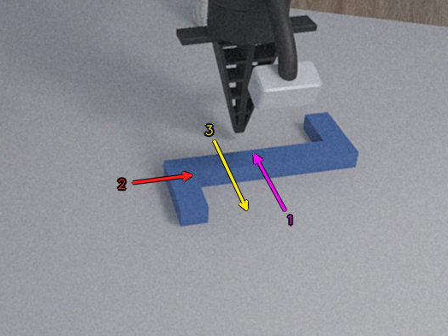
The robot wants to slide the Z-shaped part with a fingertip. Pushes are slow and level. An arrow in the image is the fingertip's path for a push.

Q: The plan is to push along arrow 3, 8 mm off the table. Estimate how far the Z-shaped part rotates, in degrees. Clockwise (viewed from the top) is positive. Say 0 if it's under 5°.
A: -35

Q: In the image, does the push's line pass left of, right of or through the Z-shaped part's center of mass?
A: Left of it

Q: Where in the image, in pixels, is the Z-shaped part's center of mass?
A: (260, 164)

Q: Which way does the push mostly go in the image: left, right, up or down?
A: down

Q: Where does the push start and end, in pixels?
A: From (214, 141) to (246, 208)
